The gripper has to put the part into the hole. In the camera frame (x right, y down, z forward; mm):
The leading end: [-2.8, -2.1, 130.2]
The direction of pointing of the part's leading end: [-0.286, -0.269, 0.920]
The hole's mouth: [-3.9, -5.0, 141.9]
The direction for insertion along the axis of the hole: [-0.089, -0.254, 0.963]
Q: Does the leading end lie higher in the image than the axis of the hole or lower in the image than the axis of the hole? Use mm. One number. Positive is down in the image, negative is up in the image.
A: -0.2

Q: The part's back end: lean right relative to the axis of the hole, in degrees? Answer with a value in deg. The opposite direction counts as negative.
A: +12

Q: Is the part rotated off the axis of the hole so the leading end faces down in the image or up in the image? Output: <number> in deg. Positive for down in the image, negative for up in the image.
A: -1
